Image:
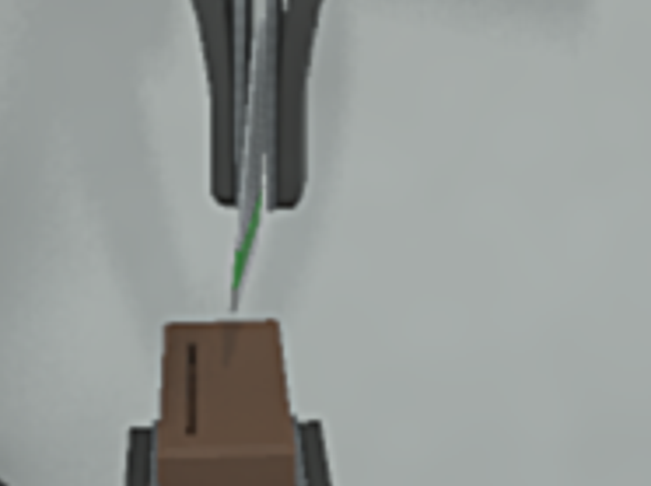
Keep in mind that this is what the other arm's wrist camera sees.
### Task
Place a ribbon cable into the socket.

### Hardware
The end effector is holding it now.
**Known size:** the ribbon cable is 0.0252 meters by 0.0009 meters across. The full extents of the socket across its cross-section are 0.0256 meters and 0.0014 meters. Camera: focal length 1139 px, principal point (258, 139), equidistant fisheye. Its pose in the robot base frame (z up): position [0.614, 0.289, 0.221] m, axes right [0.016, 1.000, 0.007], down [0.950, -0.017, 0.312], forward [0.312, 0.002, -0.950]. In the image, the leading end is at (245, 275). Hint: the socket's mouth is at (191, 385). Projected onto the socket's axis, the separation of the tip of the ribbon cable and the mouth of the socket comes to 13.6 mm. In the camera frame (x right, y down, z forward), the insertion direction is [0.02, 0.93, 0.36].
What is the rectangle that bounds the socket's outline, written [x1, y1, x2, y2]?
[186, 342, 195, 434]
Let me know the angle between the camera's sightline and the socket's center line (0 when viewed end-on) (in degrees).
57°
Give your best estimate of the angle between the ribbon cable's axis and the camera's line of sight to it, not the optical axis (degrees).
63°
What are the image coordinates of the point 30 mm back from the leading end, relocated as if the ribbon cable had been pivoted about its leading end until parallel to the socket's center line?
(240, 90)
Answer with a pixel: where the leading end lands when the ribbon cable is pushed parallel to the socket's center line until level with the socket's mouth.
(246, 350)
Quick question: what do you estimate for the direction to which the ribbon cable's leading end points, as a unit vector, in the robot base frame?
[0.99, -0.09, -0.03]
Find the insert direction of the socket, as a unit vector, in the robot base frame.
[1.00, 0.00, -0.05]
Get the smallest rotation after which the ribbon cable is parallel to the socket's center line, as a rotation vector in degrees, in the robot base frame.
[0, 1, 5]
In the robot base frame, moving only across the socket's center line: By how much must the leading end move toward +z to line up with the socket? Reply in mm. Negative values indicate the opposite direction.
10.2
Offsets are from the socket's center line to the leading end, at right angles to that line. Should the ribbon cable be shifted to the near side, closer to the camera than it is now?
Yes
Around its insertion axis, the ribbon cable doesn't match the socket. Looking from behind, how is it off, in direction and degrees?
Clockwise by 10°
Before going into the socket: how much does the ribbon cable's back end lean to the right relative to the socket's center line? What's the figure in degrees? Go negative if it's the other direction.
5
